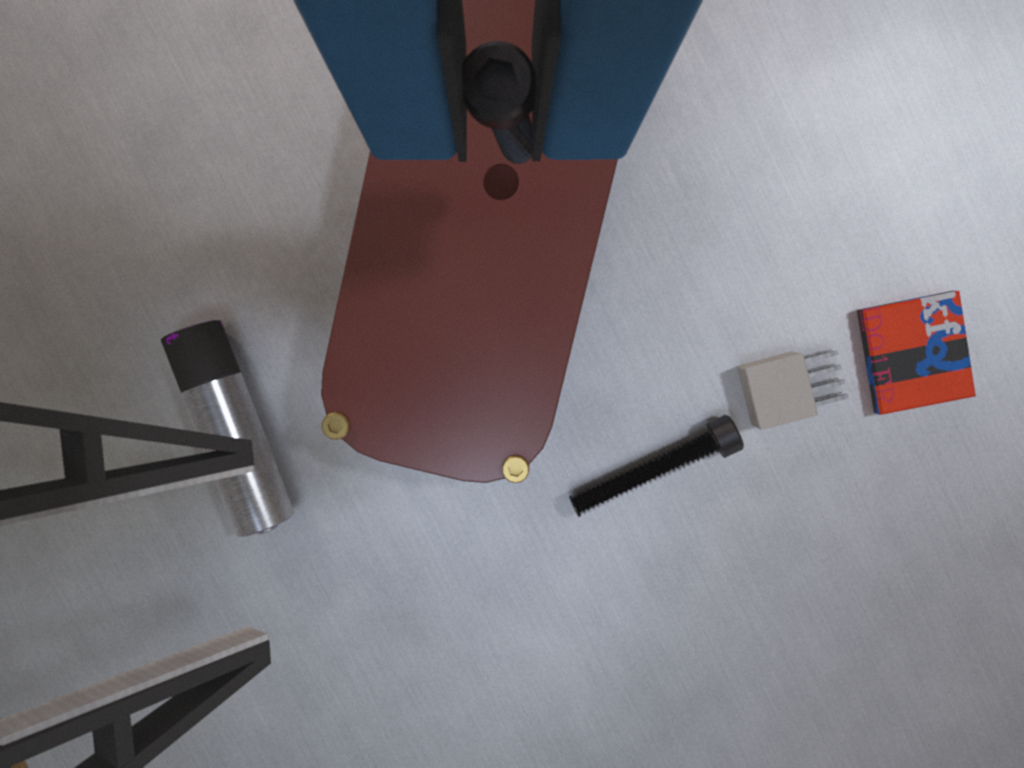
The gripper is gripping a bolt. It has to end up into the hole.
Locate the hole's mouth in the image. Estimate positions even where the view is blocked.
[501, 181]
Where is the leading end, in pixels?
[518, 146]
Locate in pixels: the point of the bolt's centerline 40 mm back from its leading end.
[498, 85]
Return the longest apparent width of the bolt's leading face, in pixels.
35 px
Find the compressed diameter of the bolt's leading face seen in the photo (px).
34 px
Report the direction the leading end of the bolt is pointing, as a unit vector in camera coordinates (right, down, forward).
[0.07, -0.10, 0.99]
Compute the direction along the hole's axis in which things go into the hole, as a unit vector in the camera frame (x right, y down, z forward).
[0.03, -0.10, 1.00]
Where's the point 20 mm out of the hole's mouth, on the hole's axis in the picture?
[496, 166]
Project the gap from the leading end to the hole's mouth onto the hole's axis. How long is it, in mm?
Hard to tell from nearly end-on: about 16 to 35 mm. A side view would settle it.
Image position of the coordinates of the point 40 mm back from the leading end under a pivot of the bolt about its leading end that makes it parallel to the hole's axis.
[511, 85]
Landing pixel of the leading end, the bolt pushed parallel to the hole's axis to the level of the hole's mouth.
[521, 174]
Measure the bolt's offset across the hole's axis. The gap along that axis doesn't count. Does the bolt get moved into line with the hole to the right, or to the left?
left
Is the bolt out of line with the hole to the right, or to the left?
right
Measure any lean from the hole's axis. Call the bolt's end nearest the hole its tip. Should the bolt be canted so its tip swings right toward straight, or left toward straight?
Left
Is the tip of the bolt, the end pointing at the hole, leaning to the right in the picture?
Yes
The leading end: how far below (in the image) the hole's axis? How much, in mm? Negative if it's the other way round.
-2
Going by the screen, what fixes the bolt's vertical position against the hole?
Bring it lower
